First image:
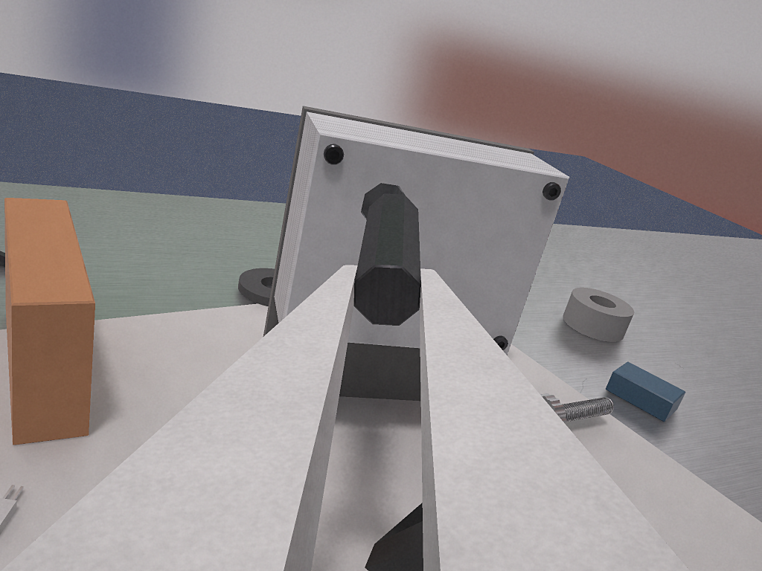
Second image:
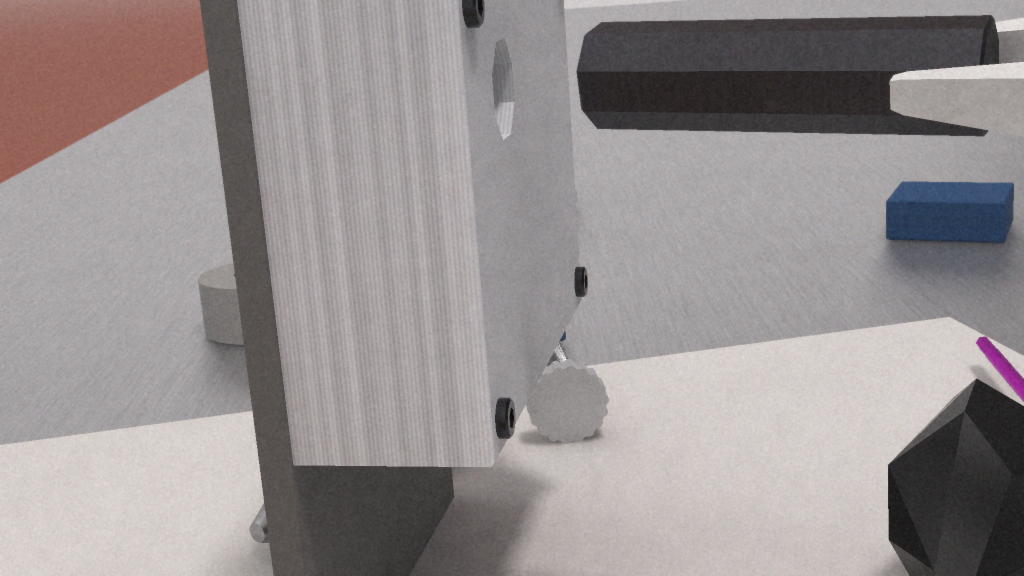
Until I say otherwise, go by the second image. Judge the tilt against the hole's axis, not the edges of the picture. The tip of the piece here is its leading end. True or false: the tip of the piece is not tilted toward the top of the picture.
False

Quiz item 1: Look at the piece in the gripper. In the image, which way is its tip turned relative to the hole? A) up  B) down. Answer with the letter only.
A

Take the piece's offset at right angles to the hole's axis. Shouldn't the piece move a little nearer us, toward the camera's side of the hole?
No

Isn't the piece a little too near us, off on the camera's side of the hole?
Yes

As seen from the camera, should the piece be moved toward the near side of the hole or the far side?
far

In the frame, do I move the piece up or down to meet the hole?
down

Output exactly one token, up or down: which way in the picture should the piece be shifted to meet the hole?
down

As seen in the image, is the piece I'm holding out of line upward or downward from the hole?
upward

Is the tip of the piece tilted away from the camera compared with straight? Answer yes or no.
yes
